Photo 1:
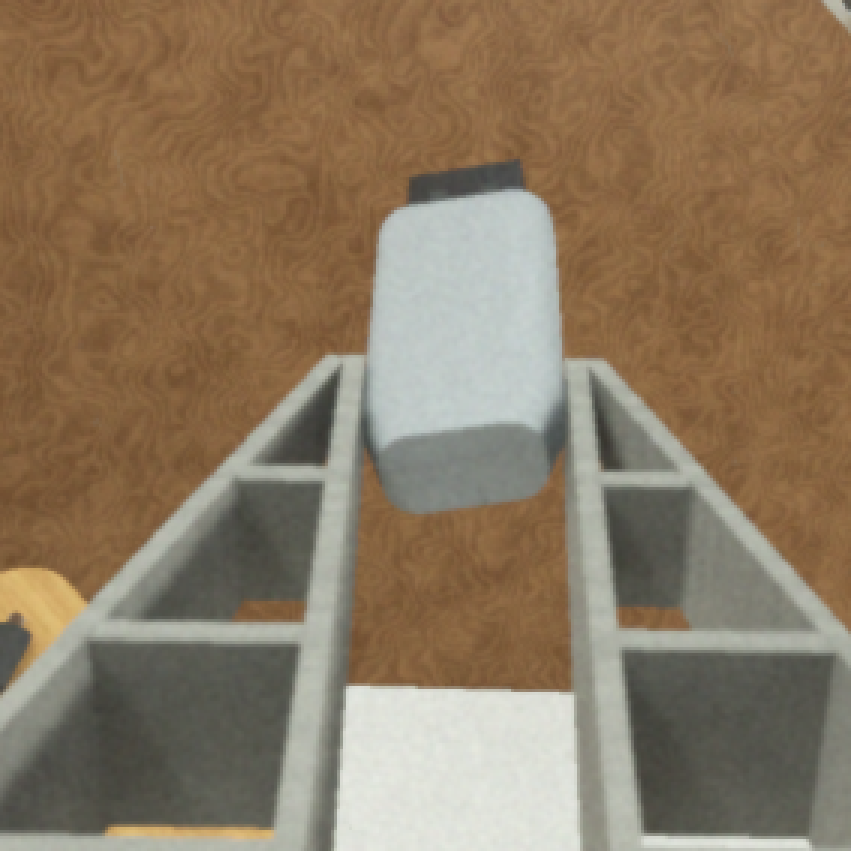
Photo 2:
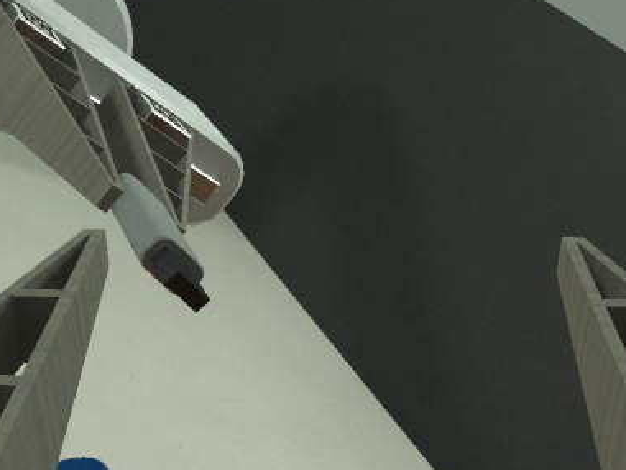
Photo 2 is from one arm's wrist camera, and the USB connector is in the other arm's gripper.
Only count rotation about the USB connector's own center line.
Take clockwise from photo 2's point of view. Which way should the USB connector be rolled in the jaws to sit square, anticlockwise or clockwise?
Anticlockwise

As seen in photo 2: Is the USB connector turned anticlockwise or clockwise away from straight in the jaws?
Clockwise
